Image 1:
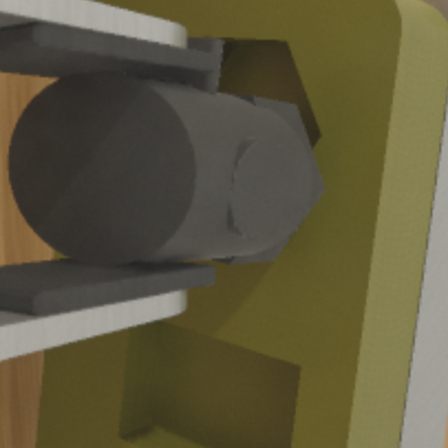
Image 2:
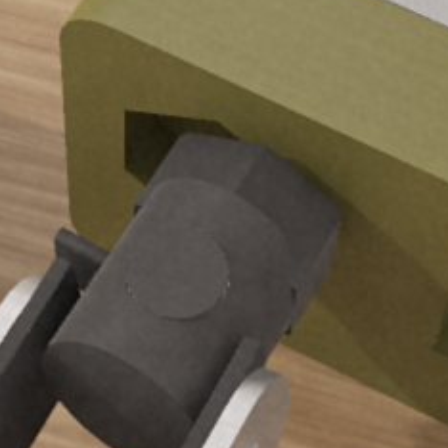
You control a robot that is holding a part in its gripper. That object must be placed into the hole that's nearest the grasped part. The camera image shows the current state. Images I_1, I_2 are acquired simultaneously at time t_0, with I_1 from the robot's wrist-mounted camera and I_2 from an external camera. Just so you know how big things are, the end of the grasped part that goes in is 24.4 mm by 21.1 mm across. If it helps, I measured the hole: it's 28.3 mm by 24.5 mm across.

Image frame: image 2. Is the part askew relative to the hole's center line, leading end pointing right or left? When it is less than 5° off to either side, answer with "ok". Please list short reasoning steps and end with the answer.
Leading end at (262, 194)
30 mm back along its center line: (130, 399)
If it were straight, that would be at (139, 402)
The difference has a component of 9.8 px left
At about 9.03 px/mm, that's 9.8 / 9.03 = 1.1 mm
Its back end leans asin(1.1 / 30) = 2° that way, so its leading end points right
=> ok
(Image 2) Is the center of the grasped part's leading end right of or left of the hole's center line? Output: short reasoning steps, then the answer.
Leading end at (262, 194), hole at (213, 182)
Gap along the axis ≈ 1.2 mm
Pushed straight in, it lands at (266, 186)
Its miss has a component of 48.1 px right
Scale that way ≈ 8.4 px/mm
Offset = 48.1 / 8.4 = 5.7 mm
=> Right
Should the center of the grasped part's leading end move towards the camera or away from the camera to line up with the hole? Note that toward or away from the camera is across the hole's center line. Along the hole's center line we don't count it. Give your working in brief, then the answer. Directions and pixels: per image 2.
Image 2: leading end at (262, 194), hole at (213, 182)
Image 1: leading end at (252, 177), hole at (234, 124)
Let g be the gap along the axis, d the offset away from image 2's camera, and s the offset to the right in image 2
s ≈ 5.7 mm
In image 2 it looks -1.8 mm out along the axis: 0.89 g + 0.45 d - 0.01 s = -1.8
In image 1 it looks -3.1 mm out along the axis: 0.56 g + 0.8 d + 0.21 s = -3.1
Solving: g = 1.2 mm, d = -6.2 mm
=> Away
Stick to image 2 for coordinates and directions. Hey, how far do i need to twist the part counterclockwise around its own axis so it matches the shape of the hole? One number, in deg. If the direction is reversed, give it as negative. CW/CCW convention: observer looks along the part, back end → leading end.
0
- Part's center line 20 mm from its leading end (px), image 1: (160, 171)
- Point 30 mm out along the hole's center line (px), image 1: (87, 113)
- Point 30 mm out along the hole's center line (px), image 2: (91, 383)
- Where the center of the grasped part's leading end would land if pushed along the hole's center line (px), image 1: (256, 176)
